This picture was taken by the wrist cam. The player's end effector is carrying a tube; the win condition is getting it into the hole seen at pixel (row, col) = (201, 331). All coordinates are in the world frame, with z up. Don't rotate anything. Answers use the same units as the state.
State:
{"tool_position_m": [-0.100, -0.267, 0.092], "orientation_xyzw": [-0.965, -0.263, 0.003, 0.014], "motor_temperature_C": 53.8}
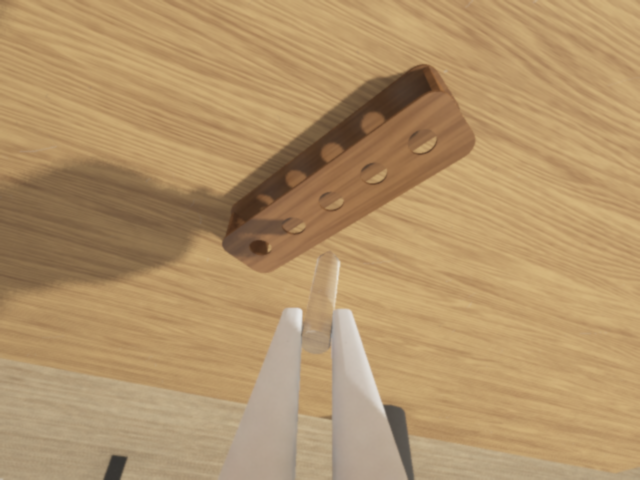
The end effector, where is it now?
[-0.100, -0.267, 0.092]
